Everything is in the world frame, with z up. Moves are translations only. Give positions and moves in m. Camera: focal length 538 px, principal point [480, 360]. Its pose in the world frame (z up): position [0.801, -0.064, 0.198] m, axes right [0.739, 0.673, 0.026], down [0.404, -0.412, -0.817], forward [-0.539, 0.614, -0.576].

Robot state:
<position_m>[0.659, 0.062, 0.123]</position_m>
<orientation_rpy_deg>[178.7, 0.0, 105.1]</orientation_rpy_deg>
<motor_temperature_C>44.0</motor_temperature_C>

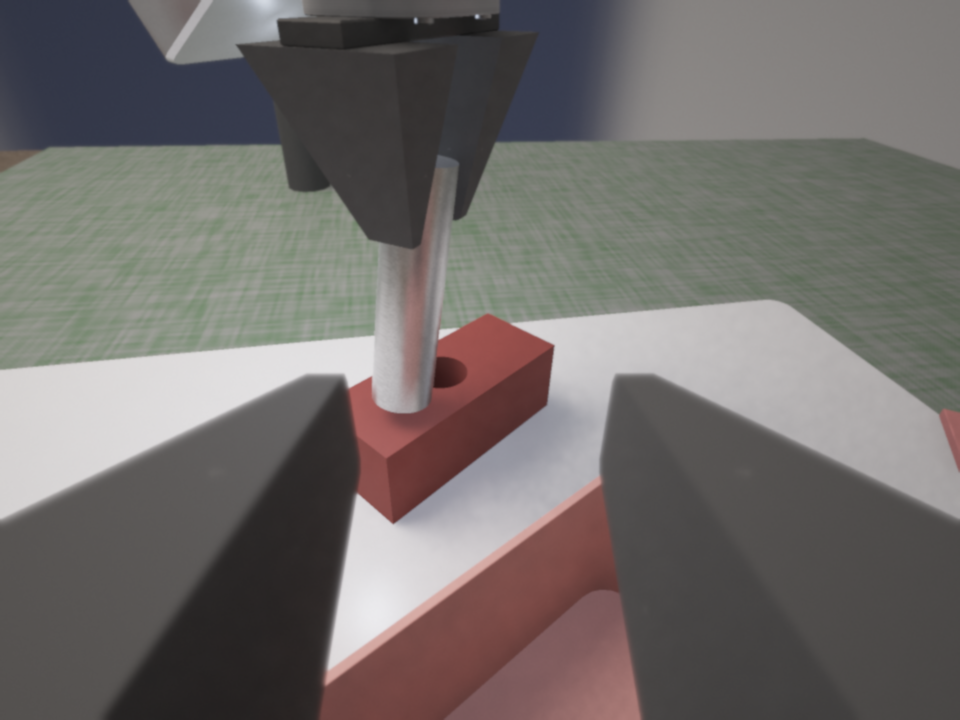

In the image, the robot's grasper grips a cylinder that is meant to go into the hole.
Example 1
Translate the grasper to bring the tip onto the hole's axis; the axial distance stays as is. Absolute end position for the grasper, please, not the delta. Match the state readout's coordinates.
[0.651, 0.093, 0.123]
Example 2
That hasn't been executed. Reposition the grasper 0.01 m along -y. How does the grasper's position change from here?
[0.000, -0.010, 0.000]
